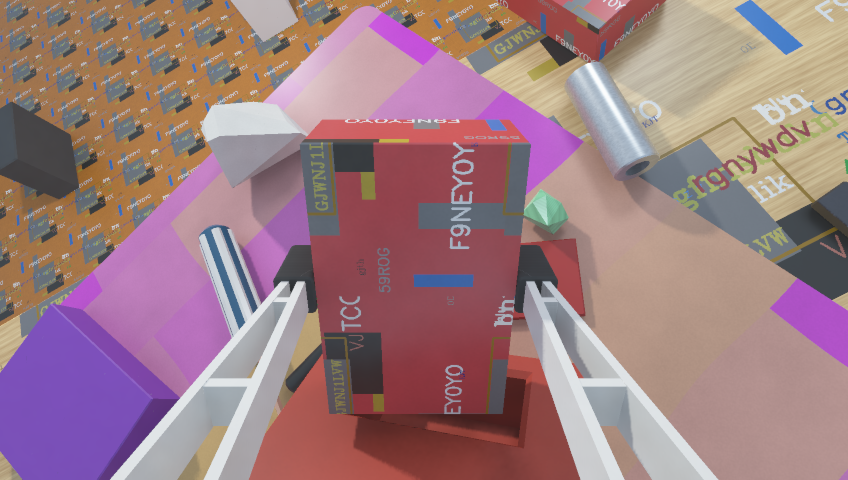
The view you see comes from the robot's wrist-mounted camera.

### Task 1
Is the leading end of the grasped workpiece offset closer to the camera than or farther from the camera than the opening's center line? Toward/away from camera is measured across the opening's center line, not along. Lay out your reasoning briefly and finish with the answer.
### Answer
Tip at (416, 383), opening at (440, 392)
Gap along the axis ≈ 7.3 mm
Pushed straight in, it lands at (417, 400)
Its miss has a component of 6.4 px closer to the camera
Scale that way ≈ 2.19 px/mm
Offset = 6.4 / 2.19 = 2.9 mm
Final answer: closer
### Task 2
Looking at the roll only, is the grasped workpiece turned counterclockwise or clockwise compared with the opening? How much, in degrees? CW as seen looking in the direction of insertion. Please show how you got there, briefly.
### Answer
Across its tip, its midline runs from (336, 383) to (495, 383)
Matched to the opening, that would run from (342, 368) to (495, 400)
So it's rolled about 17° counterclockwise
Final answer: 17 degrees counterclockwise
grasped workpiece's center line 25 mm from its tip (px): (415, 320)
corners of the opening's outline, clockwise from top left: (380, 354), (526, 375), (517, 441), (349, 410)
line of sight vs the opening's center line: 46 degrees
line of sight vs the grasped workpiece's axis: 47 degrees
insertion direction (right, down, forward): [0.07, 0.90, 0.43]
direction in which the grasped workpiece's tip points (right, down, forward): [0.00, 0.90, 0.43]
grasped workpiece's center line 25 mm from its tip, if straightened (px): (410, 320)
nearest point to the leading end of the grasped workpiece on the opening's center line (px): (439, 375)
